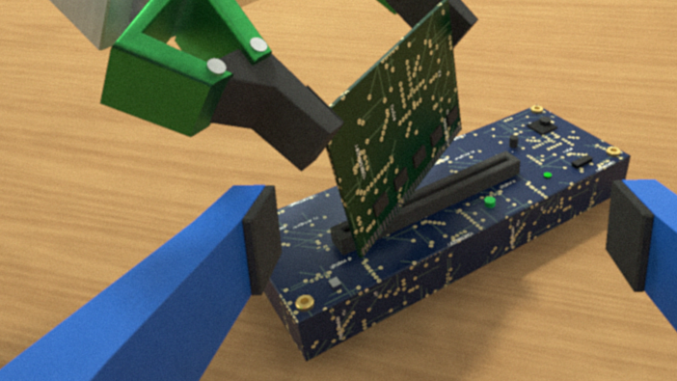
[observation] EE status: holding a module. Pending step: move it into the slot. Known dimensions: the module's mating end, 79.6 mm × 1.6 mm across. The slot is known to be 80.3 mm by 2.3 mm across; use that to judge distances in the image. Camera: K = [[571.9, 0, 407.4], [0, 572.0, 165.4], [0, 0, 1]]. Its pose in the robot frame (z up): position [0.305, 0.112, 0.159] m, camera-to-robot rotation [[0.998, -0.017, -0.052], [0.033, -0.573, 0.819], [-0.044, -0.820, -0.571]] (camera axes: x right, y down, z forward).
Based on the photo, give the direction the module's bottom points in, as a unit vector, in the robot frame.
[0.10, 0.08, -0.99]
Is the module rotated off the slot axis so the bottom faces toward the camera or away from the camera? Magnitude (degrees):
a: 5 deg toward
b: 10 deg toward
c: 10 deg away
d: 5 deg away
d
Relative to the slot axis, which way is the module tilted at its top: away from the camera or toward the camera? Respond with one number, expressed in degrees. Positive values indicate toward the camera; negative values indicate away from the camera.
5
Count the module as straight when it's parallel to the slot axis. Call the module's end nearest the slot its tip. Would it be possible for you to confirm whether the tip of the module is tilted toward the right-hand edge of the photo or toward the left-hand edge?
It is tilted toward the right-hand edge.
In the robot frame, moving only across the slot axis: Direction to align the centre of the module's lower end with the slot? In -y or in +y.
+y
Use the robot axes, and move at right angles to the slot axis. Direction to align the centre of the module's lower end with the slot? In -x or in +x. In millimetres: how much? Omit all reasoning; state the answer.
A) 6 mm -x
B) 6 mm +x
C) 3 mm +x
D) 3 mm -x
B
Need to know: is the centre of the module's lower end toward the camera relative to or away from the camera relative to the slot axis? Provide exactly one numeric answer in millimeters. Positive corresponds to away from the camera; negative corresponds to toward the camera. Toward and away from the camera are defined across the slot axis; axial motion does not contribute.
-4
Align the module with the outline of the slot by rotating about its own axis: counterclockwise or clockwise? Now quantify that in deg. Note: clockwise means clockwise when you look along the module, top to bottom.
Clockwise, 26 deg
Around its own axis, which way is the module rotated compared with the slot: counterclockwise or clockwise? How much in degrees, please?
Counterclockwise, 26 deg
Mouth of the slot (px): [431, 191]
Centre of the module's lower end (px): [415, 186]
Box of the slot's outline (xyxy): [345, 157, 507, 230]
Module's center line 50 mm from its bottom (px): [395, 77]
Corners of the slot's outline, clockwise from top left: [345, 227], [503, 157], [507, 159], [348, 230]
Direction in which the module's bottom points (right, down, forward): [0.14, 0.76, 0.63]
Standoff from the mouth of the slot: 6 mm
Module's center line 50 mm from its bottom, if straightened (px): [410, 70]
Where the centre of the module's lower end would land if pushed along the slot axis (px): [416, 198]
